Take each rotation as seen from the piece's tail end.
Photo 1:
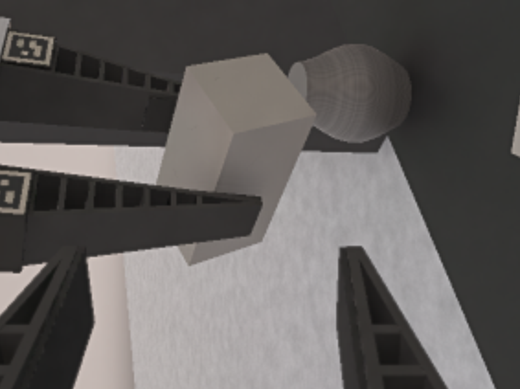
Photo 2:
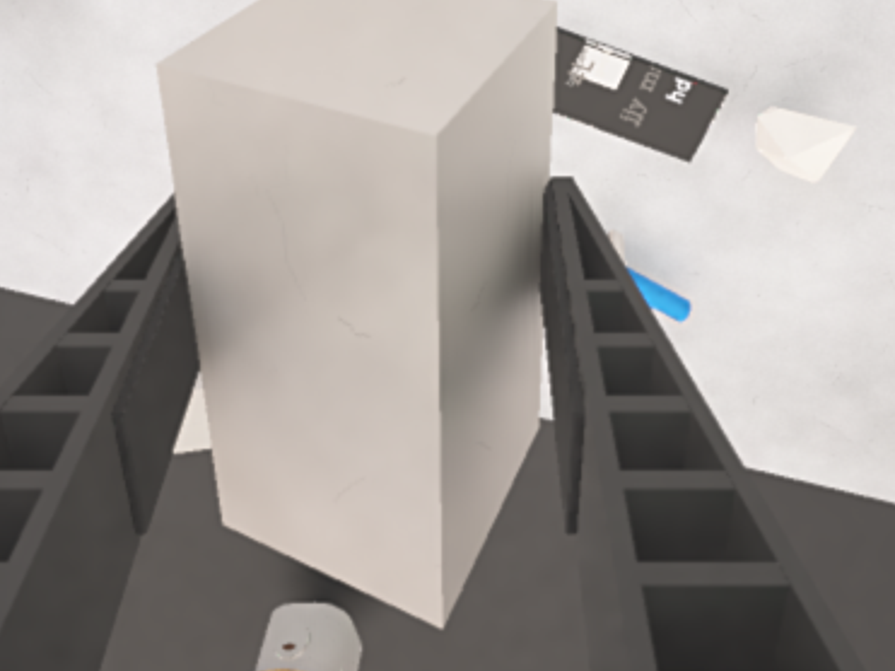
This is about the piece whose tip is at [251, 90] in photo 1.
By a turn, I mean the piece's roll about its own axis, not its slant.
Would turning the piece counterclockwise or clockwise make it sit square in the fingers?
Counterclockwise
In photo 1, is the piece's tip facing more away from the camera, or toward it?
Toward
